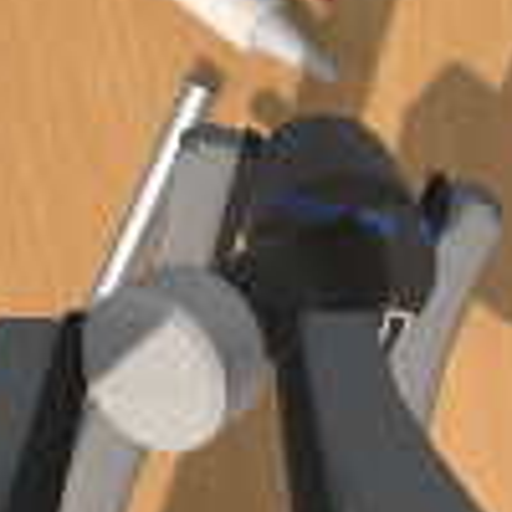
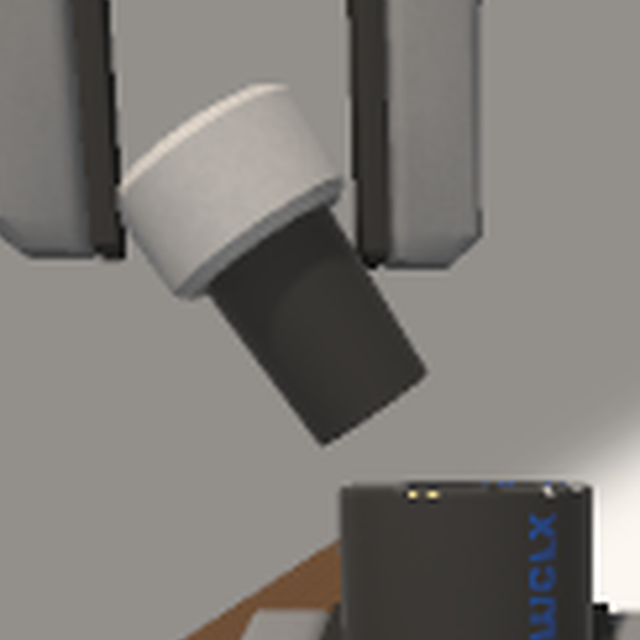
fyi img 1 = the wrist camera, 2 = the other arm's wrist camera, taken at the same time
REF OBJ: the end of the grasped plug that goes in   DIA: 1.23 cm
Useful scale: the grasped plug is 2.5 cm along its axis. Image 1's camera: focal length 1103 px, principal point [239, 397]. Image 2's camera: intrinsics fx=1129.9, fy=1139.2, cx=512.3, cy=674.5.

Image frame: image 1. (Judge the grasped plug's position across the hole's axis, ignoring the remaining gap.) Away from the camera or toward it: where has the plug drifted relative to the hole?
Toward it
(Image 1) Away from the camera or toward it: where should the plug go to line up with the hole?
Away from it
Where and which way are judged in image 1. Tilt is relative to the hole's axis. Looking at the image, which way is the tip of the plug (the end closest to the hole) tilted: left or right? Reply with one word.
right
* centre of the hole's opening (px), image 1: [341, 270]
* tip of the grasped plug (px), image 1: [277, 289]
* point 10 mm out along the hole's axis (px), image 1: [351, 302]
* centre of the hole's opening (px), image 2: [465, 485]
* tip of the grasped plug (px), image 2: [374, 410]
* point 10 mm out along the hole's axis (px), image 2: [464, 369]
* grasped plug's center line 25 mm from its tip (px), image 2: [195, 142]
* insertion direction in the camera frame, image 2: [0.01, 0.98, 0.20]
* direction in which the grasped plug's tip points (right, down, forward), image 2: [0.54, 0.78, 0.31]
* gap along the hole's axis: 0.66 cm
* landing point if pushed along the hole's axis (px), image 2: [376, 487]
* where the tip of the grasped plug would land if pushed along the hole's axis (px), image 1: [274, 268]
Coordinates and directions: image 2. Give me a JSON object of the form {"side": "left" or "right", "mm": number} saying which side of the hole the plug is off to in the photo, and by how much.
{"side": "left", "mm": 7.9}
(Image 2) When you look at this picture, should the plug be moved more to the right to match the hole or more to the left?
right
